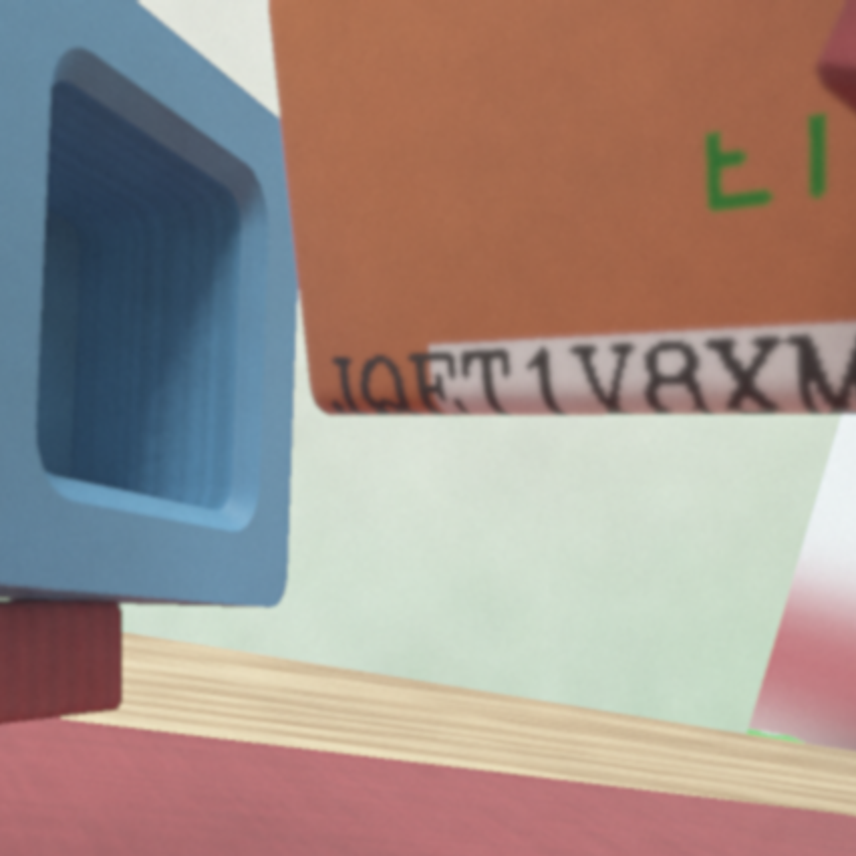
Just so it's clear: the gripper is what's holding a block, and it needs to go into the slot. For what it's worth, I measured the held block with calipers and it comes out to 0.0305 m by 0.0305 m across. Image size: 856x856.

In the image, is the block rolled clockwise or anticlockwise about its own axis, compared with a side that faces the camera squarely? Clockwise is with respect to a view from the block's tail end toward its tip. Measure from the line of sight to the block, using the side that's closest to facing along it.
clockwise
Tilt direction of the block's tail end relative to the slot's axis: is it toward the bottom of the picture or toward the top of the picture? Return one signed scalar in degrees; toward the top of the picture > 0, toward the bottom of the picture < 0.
-1
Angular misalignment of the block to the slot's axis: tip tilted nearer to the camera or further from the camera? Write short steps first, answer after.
If it were straight, the block would be seen about 70° from end-on
It's seen about 54° from end-on
Its tail end leans 70 - 54 = 16° nearer to the camera, so its tip points further from the camera
=> further
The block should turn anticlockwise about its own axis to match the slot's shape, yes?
no
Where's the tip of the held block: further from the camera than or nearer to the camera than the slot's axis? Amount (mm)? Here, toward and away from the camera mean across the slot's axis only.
further, 2.8 mm
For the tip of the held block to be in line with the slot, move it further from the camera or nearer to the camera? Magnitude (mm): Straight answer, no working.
nearer, 2.8 mm
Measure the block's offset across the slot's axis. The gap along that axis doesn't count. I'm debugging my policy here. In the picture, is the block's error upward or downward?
Upward
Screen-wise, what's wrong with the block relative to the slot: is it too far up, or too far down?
It's too far up on the screen.
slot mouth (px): (169, 313)
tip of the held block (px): (421, 189)
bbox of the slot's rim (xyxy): [50, 61, 260, 513]
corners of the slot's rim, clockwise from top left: (68, 61), (260, 194), (248, 513), (50, 469)
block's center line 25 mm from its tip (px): (751, 133)
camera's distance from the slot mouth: 10.9 cm
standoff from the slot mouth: 22.6 mm
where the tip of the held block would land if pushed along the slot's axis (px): (174, 232)
